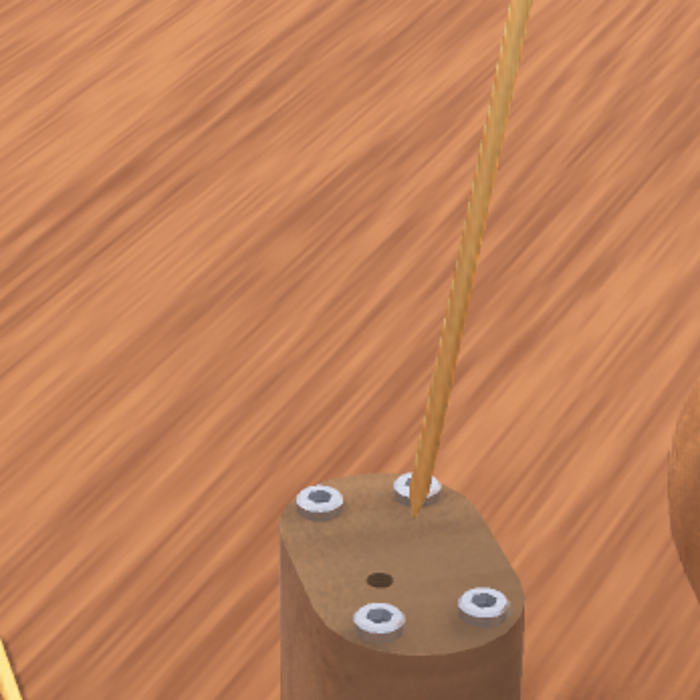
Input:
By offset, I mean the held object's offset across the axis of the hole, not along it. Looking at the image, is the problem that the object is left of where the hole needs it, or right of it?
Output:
It's right of it.
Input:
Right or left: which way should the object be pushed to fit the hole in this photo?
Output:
It should be pushed to the left.
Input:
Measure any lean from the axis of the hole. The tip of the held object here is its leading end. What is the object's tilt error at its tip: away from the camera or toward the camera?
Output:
The tip is off by 11° toward the camera.
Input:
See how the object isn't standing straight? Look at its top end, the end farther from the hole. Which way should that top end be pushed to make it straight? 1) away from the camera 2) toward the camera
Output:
2
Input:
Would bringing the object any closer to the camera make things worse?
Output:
Yes
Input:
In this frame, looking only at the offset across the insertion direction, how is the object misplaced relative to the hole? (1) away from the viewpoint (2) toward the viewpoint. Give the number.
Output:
2
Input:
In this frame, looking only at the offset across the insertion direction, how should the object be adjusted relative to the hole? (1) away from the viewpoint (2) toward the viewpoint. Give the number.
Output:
1
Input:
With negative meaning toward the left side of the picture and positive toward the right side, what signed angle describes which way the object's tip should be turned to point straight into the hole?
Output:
+10°
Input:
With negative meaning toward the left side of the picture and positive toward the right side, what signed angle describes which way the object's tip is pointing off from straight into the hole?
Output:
-10°
